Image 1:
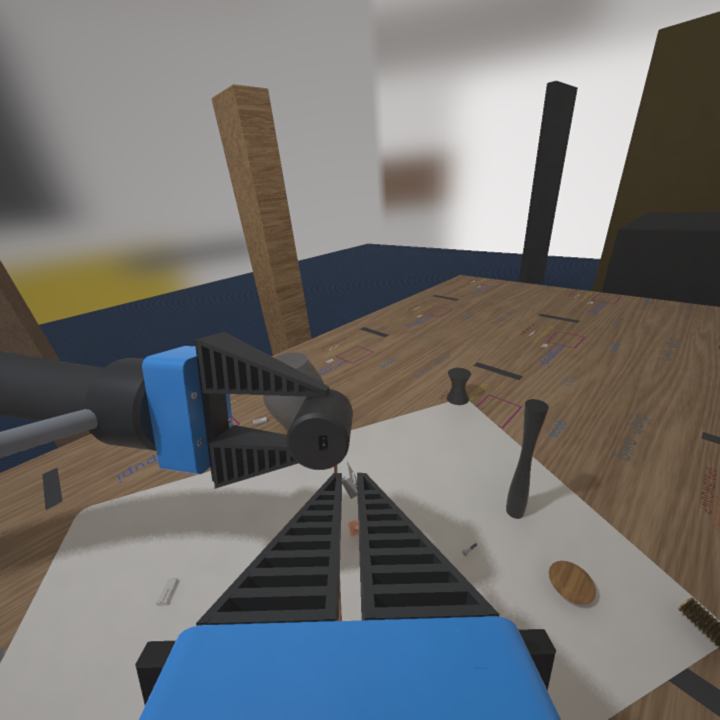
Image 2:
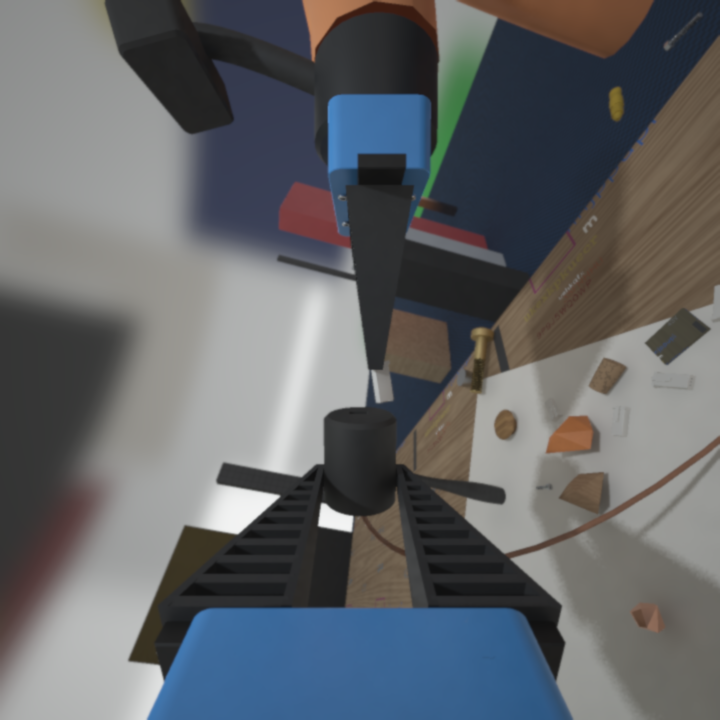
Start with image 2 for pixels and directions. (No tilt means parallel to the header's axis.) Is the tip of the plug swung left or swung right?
It's swung right.

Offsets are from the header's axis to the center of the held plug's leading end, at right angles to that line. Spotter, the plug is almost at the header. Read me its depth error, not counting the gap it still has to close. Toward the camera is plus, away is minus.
-14 mm

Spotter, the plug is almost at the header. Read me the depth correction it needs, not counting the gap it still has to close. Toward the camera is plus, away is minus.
+14 mm

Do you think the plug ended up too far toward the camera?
No

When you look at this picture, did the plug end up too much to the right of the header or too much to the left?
right

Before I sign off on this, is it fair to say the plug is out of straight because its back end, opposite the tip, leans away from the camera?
Yes

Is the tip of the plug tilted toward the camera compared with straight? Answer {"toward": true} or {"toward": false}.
{"toward": true}

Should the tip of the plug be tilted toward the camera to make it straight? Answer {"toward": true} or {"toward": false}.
{"toward": false}
